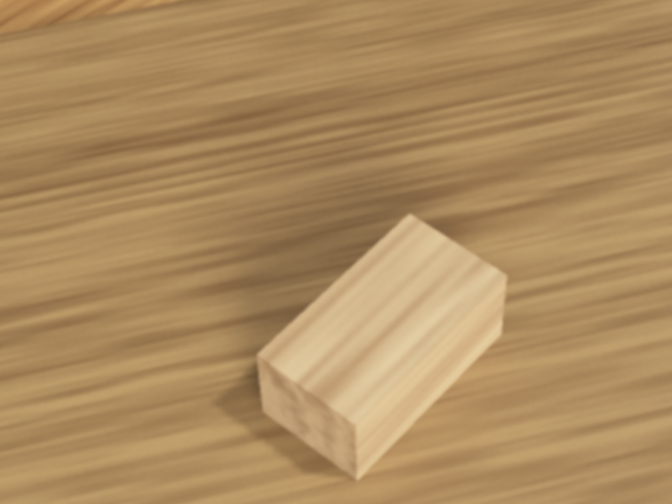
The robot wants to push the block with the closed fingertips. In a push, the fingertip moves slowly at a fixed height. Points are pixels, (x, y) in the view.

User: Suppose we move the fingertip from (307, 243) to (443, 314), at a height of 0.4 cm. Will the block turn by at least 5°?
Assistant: Yes
